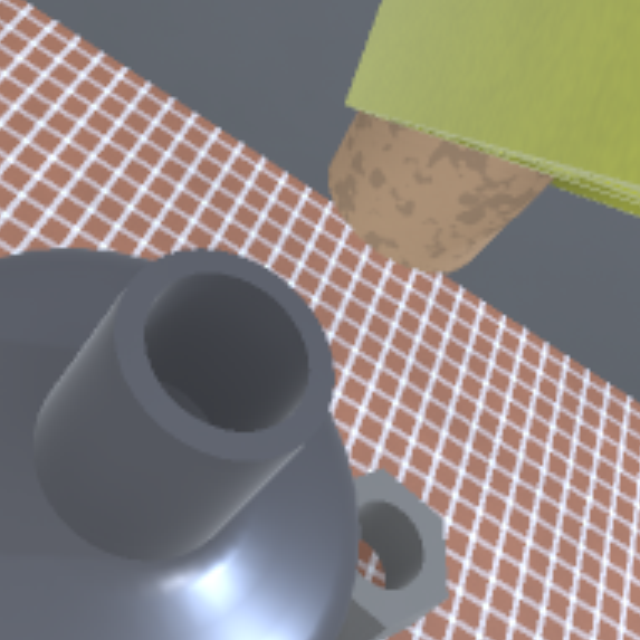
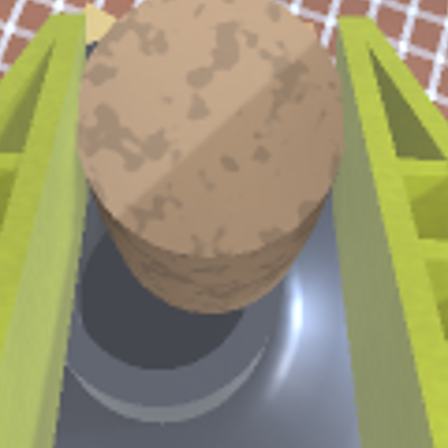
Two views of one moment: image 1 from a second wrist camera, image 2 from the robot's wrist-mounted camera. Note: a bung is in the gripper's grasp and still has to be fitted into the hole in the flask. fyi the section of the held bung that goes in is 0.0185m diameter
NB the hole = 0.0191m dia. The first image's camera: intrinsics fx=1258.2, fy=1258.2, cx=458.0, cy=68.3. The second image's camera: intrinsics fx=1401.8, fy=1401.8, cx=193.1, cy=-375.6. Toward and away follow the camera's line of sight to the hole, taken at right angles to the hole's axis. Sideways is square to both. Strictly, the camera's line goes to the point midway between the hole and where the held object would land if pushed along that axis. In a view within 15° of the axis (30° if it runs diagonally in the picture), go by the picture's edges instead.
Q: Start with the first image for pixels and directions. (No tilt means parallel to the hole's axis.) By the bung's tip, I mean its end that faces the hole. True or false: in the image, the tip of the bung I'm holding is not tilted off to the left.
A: True
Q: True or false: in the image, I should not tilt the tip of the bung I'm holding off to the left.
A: False
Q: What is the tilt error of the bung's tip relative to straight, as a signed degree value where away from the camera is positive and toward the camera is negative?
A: -5°
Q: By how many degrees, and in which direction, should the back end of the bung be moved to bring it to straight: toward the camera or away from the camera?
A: 5°, toward the camera
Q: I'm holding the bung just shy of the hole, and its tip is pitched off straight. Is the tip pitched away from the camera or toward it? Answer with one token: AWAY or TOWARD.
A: TOWARD
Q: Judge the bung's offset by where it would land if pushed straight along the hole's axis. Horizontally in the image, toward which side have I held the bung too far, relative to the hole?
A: The right.
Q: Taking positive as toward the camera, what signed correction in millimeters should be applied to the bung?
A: +2.5 mm
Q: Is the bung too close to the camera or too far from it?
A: Too far
